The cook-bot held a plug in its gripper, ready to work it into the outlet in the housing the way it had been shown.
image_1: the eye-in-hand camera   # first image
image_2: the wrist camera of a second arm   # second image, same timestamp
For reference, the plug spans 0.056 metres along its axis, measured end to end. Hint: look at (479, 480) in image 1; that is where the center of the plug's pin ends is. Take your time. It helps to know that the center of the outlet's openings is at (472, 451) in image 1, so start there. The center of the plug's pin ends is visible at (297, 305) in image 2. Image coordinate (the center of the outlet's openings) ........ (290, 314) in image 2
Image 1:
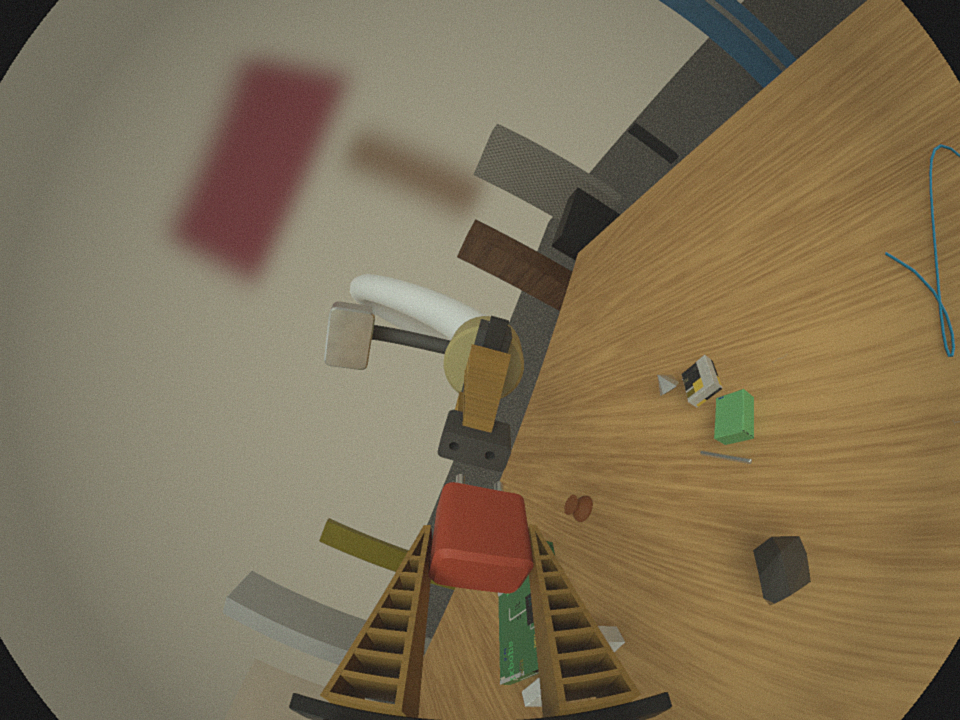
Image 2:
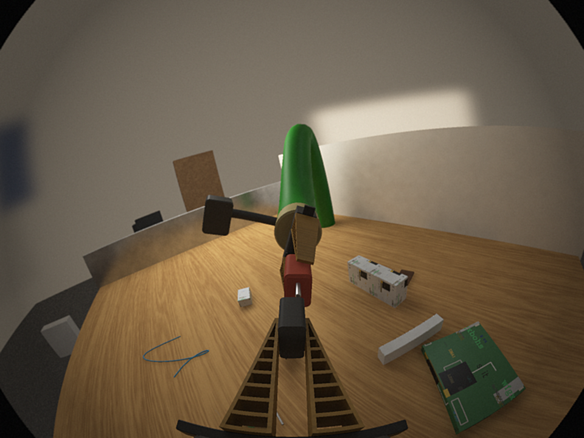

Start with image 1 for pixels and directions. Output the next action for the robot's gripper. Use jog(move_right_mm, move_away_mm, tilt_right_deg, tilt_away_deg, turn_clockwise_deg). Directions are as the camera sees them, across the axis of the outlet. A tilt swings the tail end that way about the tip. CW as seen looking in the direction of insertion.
jog(-5.5, -6.4, -4, -2, 0)
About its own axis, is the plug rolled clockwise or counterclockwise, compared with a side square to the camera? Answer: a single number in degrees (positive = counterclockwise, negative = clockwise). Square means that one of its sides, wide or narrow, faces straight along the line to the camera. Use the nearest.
-14.9
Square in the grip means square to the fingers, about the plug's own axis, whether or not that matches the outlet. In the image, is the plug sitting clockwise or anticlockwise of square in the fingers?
clockwise
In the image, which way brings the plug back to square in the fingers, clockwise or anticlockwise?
anticlockwise
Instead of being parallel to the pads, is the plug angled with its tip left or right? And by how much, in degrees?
0.0°
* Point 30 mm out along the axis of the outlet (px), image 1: (466, 488)
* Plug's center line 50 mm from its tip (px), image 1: (480, 564)
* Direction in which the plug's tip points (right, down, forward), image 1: [0.00, -0.36, 0.93]
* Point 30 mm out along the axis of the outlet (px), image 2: (291, 287)
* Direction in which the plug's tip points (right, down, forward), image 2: [-0.02, 0.30, -0.95]
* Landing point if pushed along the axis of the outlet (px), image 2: (298, 320)
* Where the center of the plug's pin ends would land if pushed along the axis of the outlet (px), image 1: (481, 462)
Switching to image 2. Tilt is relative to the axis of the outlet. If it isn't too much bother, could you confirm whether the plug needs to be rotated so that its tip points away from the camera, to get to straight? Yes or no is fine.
Yes
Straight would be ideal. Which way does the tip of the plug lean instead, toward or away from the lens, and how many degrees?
Toward the lens, 3.8°
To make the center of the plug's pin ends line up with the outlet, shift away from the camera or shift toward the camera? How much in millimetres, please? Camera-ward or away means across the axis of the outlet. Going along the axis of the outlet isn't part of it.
Toward, 6.5 mm
